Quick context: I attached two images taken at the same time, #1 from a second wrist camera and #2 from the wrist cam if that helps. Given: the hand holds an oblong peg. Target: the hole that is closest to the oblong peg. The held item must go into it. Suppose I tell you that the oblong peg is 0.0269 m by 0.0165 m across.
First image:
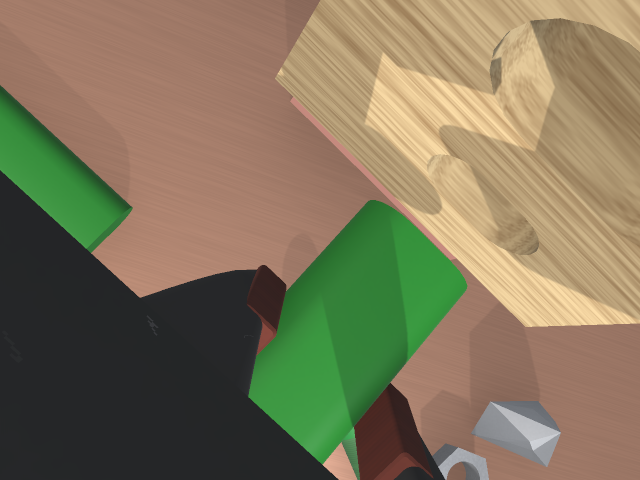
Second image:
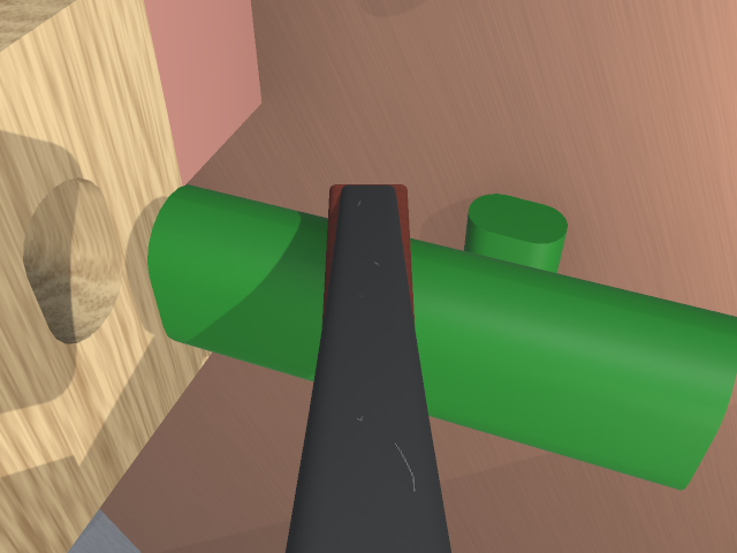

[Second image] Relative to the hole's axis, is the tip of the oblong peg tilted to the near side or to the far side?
near side

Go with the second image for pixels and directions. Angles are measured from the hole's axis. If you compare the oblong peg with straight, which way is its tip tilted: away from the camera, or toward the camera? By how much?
Toward the camera, 2 degrees

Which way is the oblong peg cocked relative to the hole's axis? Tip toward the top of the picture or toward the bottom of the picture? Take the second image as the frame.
down

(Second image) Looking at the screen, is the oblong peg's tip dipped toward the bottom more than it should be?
Yes

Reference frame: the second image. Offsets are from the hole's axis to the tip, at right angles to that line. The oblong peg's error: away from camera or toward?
Away from the camera.

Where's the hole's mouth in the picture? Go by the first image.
[481, 206]

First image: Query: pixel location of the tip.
[415, 246]

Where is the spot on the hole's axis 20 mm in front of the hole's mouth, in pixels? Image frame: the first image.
[420, 279]

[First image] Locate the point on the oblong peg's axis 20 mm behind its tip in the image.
[352, 320]

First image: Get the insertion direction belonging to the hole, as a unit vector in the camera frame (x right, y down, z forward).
[0.64, -0.71, 0.29]

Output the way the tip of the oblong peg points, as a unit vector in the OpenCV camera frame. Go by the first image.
[0.66, -0.72, 0.23]

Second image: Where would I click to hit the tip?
[184, 265]

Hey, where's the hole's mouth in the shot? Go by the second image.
[77, 264]

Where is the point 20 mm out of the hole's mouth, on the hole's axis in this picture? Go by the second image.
[195, 303]

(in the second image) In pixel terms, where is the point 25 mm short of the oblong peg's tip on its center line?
[338, 306]

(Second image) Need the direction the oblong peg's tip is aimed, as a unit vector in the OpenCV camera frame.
[-0.94, -0.24, 0.24]

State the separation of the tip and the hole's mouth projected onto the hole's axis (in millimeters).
12.5 mm

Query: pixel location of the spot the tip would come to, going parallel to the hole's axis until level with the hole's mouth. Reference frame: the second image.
[115, 243]

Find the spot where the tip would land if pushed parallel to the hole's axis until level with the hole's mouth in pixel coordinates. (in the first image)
[452, 203]

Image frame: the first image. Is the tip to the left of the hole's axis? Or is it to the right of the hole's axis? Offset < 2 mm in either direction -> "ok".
left
